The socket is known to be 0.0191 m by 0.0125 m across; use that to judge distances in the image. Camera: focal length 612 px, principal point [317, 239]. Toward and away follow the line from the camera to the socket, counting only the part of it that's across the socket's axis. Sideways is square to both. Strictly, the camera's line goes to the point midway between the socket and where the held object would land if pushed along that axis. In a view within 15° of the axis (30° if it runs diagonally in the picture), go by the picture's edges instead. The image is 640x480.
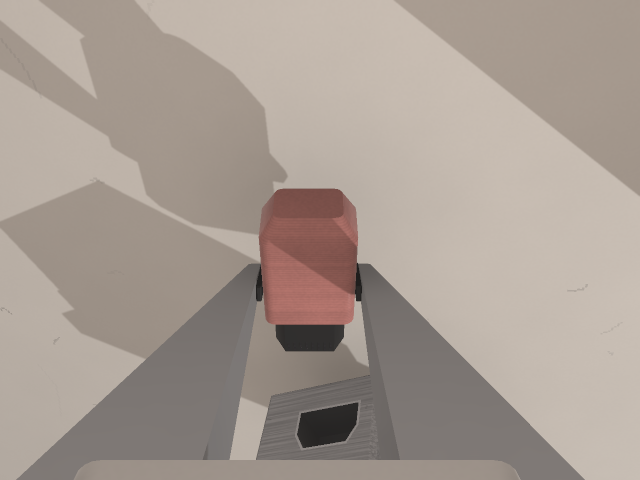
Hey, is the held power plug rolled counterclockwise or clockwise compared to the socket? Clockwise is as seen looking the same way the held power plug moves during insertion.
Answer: Counterclockwise

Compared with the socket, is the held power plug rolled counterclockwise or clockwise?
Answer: Counterclockwise

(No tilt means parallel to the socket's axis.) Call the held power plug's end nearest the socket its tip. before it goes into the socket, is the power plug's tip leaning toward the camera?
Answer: no

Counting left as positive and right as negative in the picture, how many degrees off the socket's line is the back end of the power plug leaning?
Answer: -21°

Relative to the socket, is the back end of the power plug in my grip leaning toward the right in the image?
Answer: Yes

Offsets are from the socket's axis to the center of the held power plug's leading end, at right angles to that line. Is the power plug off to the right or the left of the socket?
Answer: It's off to the right.

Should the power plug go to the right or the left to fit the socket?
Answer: It should go to the left.

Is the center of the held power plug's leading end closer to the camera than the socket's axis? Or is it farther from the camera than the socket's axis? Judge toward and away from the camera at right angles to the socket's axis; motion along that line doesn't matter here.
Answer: Farther

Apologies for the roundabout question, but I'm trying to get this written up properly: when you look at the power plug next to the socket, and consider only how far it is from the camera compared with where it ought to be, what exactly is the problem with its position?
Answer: It's too far from the camera
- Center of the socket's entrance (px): [326, 425]
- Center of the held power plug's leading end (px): [310, 334]
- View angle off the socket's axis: 45°
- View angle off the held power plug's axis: 40°
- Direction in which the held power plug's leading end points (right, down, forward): [0.00, 0.76, 0.65]
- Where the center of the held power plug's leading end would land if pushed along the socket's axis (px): [347, 388]
